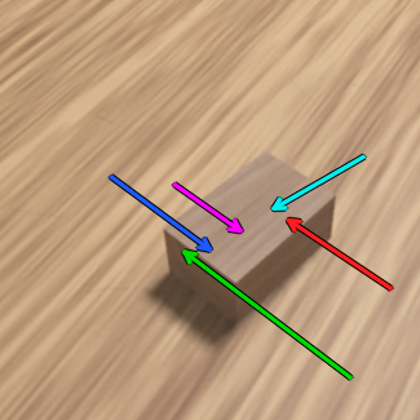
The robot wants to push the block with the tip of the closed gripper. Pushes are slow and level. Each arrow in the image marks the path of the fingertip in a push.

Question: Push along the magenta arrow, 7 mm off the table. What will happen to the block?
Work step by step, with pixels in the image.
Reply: The push goes from (174, 184) to (240, 230).
In the image, it goes mostly right.
The center of mass is at (251, 233). Projected to the push's height, it's at (251, 238).
The push's line passes through the center of mass.
Pushing right, through the center of mass, slides it with almost no turn.
Answer: It slides along with almost no turn.
